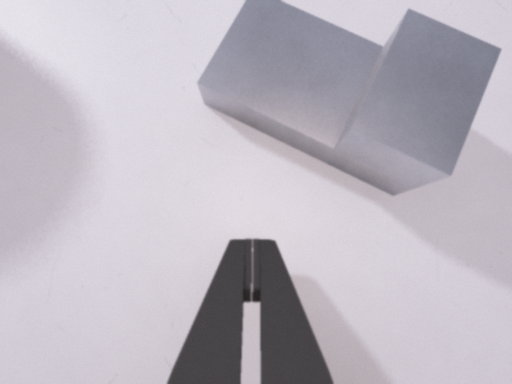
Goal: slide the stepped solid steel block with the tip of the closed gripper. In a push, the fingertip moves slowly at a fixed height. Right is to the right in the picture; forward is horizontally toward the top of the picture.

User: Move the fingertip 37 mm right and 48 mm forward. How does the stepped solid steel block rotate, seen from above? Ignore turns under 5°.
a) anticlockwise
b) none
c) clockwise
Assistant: a

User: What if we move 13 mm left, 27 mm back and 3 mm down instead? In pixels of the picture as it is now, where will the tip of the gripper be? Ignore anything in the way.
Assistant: [214, 321]

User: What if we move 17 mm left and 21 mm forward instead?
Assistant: [207, 187]
